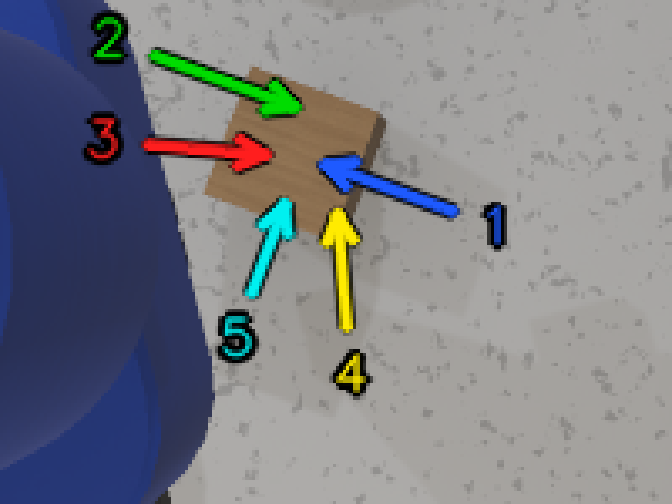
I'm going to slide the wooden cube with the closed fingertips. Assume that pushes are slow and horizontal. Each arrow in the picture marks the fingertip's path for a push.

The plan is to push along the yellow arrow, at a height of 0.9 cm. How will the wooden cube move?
It slides, and turns counterclockwise by about 25° (seen from above).
